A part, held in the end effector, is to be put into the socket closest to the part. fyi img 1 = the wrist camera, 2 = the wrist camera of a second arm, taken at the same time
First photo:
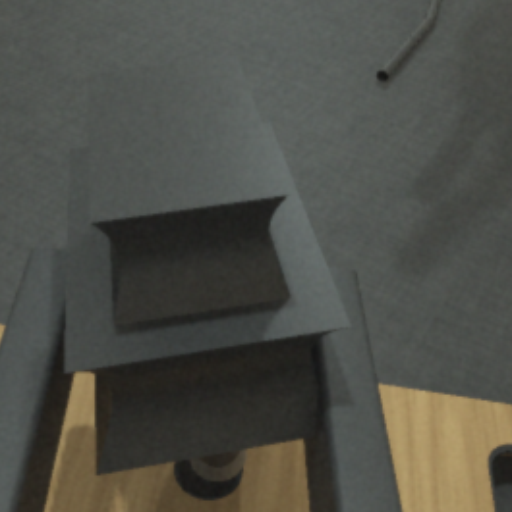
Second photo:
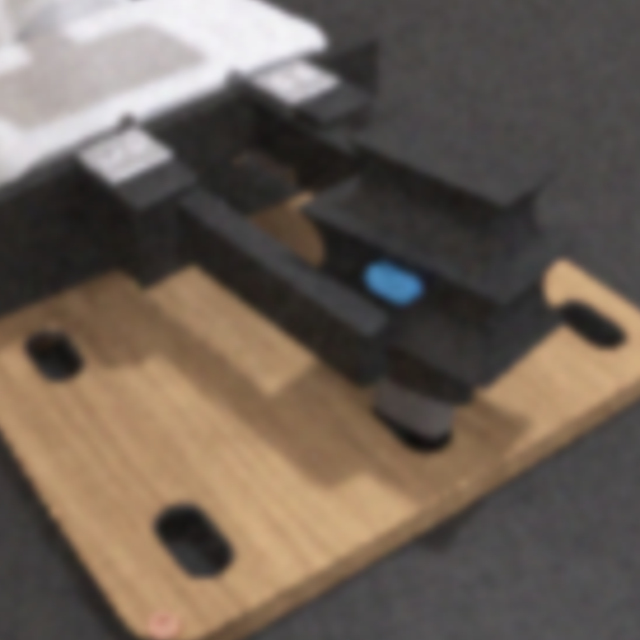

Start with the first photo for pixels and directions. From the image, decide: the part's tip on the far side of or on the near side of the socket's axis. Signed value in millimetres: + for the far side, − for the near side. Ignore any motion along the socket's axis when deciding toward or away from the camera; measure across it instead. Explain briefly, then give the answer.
The first photo: tip at [214, 436], socket at [212, 445]
The second photo: tip at [411, 413], socket at [412, 422]
Let g be the gap along the axis, d the offset away from the first photo's camera, and s the offset to the right in the first photo
s ≈ 0.1 mm
In the first photo it looks 1.7 mm out along the axis: 0.58 g + 0.82 d = 1.7
In the second photo it looks 2.1 mm out along the axis: 0.71 g - 0.52 d - 0.47 s = 2.1
Solving: g = 3.0 mm, d = 0.0 mm
Answer: 0.0
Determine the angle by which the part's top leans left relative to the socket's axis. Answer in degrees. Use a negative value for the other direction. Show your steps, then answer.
Tip at [214, 436]
50 mm back along its center line: [187, 222]
If it were straight, that would be at [239, 225]
The difference has a component of 52.4 px left
At about 7.01 px/mm, that's 52.4 / 7.01 = 7.5 mm
Its top leans asin(7.5 / 50) = 9° that way, so its tip points right
Answer: 9
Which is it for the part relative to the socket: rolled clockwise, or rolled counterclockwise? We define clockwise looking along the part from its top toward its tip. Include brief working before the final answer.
Across its tip, its midline runs from [189, 440] to [240, 431]
Matched to the socket, that would run from [189, 434] to [240, 437]
So it's rolled about 17° counterclockwise
Answer: Counterclockwise
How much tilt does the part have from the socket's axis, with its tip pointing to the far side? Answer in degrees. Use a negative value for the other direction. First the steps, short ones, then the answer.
If it were straight, the part would be seen about 36° from end-on
It's seen about 37° from end-on
Its top leans 37 - 36 = 1° to the far side, so its tip points to the near side
Answer: -1
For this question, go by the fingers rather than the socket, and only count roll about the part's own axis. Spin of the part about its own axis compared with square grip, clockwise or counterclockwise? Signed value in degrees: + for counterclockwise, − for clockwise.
9
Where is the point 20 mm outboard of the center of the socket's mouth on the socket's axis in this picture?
[220, 376]
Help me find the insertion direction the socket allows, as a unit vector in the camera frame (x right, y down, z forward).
[-0.10, 0.76, 0.64]
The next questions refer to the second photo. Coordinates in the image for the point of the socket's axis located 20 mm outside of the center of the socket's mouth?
[412, 357]
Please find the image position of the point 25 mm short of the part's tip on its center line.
[425, 323]
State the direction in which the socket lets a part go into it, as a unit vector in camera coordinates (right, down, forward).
[-0.08, 0.79, 0.61]
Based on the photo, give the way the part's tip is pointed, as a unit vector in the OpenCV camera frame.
[-0.18, 0.84, 0.51]
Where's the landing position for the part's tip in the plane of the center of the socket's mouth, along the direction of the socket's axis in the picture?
[411, 422]
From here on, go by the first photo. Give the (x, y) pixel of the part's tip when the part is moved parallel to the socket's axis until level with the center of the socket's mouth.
[213, 445]
